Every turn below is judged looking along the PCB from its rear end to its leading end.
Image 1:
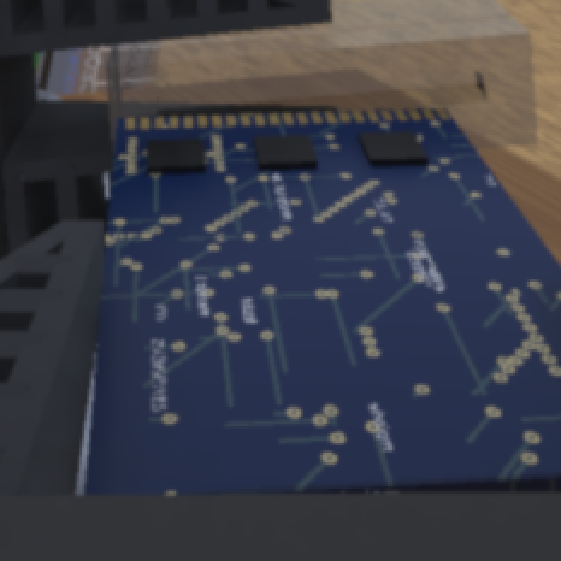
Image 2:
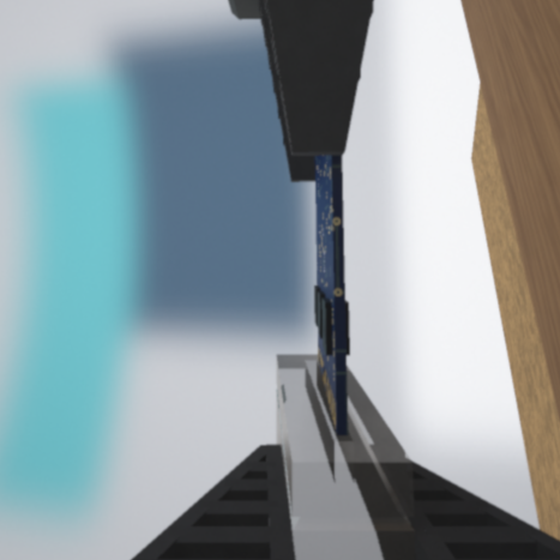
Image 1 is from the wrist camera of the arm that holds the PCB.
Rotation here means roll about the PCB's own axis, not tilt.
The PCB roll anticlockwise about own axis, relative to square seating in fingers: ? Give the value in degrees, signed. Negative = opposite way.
0
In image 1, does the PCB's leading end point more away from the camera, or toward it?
away
